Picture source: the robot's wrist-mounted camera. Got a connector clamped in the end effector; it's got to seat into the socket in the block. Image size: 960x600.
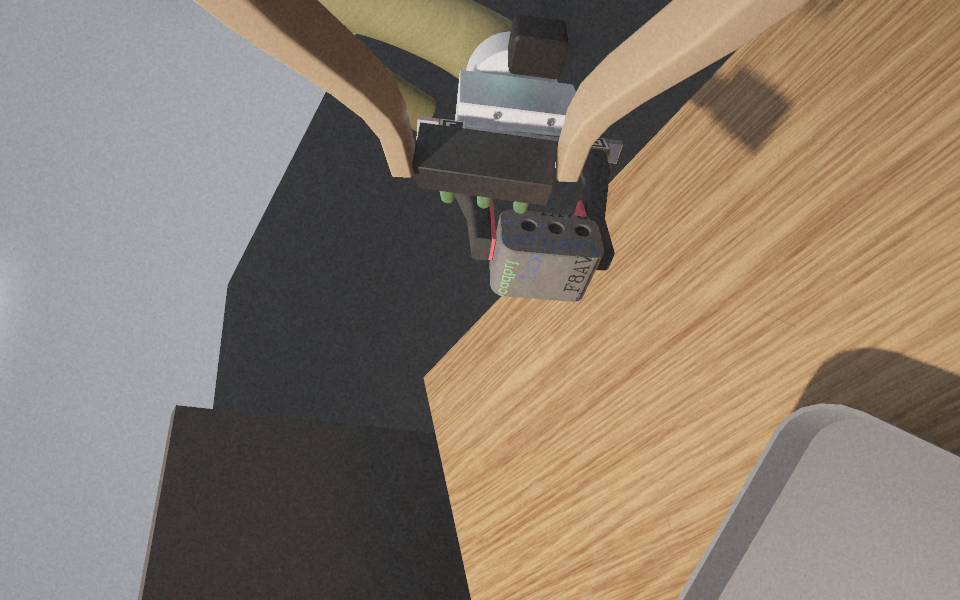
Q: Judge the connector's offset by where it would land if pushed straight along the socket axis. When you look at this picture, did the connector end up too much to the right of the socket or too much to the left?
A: left

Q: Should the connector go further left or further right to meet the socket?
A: right

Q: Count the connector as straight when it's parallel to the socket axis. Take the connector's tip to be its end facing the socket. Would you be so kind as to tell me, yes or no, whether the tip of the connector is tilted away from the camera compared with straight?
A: Yes

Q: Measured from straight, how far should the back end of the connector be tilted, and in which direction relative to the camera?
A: 29°, away from the camera

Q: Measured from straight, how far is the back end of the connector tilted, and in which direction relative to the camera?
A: 29°, toward the camera

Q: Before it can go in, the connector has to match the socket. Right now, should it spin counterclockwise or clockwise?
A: counterclockwise

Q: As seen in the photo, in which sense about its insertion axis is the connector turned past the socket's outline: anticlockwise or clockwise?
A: clockwise

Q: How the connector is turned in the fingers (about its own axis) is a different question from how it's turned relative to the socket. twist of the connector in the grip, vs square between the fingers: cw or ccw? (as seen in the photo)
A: cw

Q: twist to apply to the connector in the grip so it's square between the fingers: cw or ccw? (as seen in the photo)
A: ccw

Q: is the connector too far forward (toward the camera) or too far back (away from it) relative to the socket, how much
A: too far forward, 38 mm

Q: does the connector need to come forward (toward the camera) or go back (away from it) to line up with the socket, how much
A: back, 38 mm
